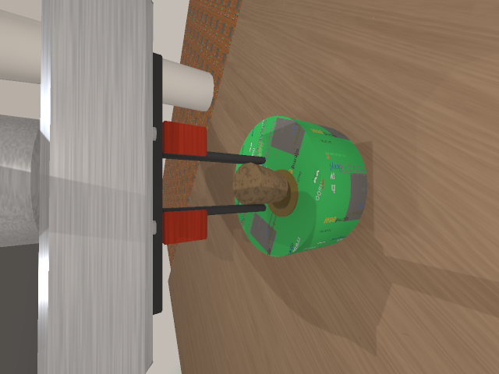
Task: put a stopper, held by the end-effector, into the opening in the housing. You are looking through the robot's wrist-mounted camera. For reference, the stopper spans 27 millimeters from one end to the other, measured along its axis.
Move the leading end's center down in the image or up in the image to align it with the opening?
Down
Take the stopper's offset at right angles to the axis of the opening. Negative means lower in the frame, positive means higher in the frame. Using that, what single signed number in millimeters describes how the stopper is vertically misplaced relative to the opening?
+3.8 mm
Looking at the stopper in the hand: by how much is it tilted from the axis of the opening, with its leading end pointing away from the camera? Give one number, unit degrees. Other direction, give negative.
12
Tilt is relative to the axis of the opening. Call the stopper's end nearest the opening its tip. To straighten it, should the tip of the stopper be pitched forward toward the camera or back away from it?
The tip should be pitched forward toward the camera.
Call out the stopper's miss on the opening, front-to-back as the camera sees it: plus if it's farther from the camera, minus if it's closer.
-6.3 mm
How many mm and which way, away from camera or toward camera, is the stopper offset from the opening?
6.3 mm toward the camera.
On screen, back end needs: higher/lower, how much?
Lower, 5°
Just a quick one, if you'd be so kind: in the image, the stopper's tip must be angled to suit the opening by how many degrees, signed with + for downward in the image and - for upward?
-5°
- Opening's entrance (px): (279, 193)
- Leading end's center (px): (276, 187)
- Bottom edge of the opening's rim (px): (279, 209)
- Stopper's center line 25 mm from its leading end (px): (248, 183)
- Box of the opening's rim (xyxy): [269, 176, 291, 209]
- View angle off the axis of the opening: 50°
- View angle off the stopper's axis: 39°
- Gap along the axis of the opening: 8.3 mm
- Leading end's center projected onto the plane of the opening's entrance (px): (285, 187)
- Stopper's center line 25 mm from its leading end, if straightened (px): (243, 187)
